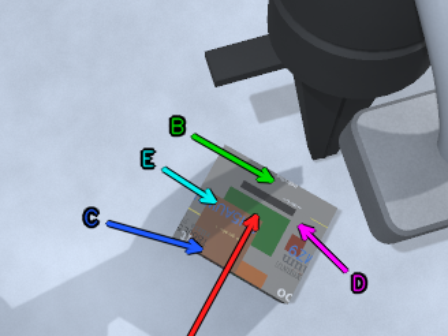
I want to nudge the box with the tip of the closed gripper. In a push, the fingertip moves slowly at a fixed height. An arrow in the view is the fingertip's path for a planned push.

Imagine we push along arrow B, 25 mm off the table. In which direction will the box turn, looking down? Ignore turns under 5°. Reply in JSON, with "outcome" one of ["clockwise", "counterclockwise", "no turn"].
{"outcome": "clockwise"}
